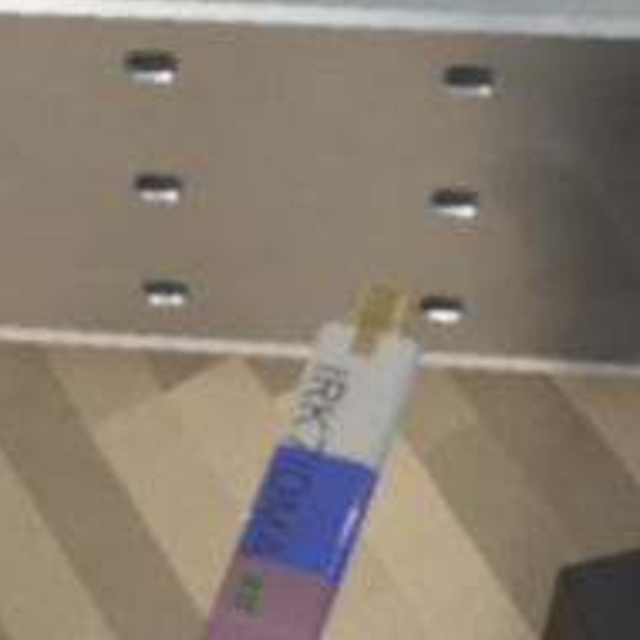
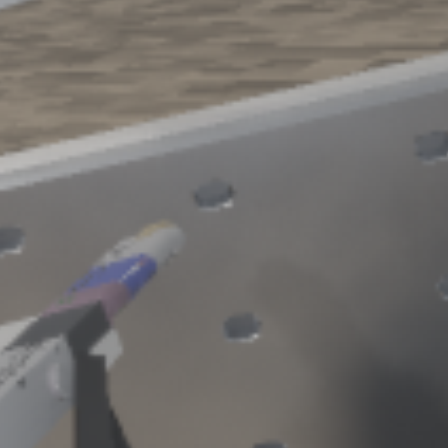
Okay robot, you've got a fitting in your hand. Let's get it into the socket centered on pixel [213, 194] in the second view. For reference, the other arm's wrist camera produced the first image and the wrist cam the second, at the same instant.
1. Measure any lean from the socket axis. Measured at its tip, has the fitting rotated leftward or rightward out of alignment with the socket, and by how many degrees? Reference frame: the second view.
Rightward, 17°
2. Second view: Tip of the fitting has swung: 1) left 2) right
2
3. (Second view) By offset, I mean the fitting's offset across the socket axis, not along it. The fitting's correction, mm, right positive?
9 mm
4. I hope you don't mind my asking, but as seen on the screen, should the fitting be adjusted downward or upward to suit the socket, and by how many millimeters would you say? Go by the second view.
Downward, 1 mm
